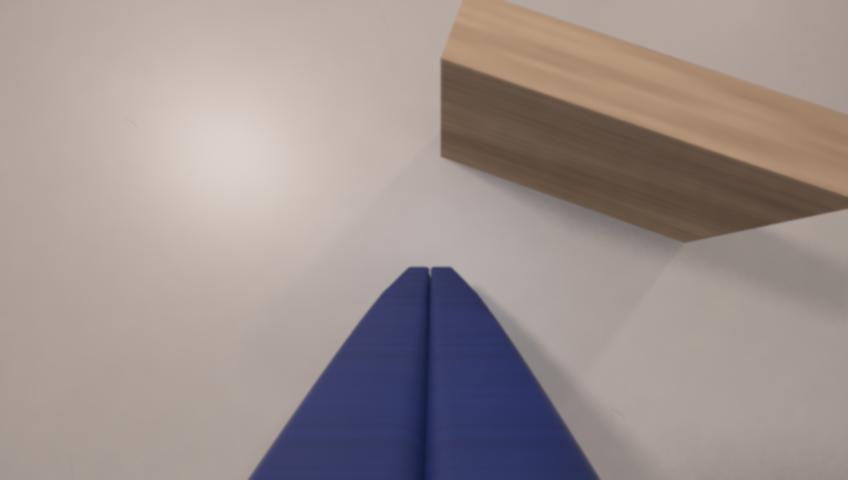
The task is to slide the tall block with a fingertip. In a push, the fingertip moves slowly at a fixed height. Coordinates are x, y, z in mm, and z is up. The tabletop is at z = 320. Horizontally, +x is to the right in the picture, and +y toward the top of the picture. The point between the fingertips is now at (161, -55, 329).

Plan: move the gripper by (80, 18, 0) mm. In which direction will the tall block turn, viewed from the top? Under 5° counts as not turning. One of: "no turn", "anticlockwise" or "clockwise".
anticlockwise
